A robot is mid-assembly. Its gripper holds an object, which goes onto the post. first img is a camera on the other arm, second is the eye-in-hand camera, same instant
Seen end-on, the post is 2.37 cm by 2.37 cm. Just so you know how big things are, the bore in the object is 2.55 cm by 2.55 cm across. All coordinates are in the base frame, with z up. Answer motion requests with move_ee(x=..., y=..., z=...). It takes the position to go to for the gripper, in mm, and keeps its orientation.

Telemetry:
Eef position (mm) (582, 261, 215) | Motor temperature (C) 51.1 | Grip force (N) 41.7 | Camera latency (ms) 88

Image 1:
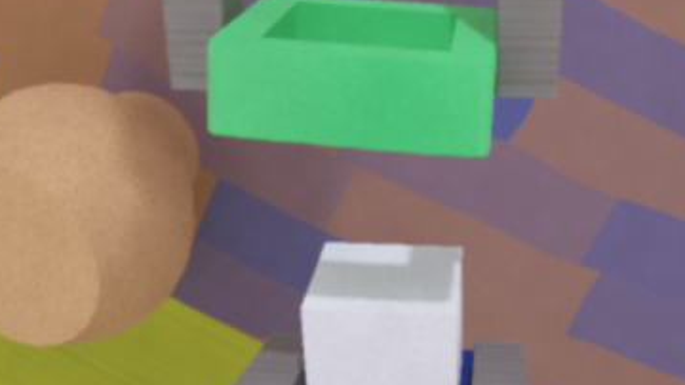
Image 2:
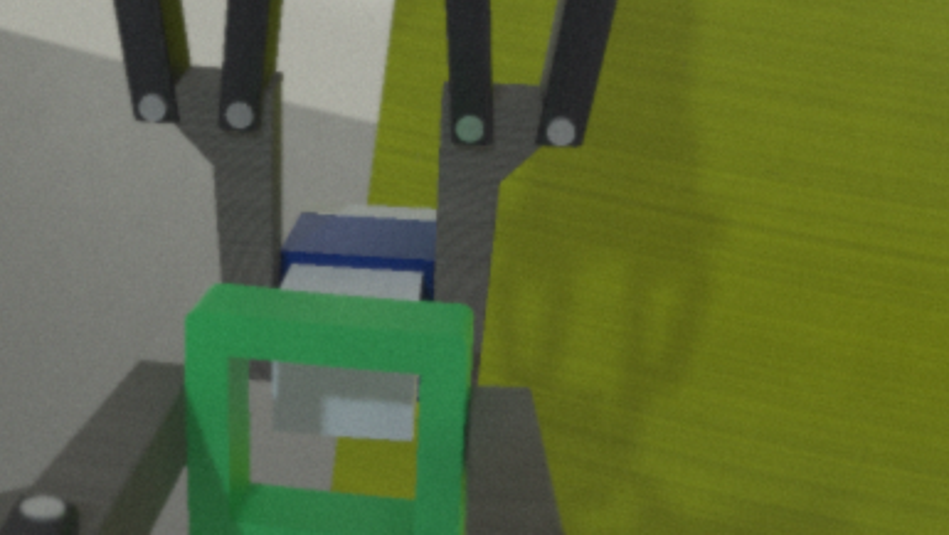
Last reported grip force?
41.7 N
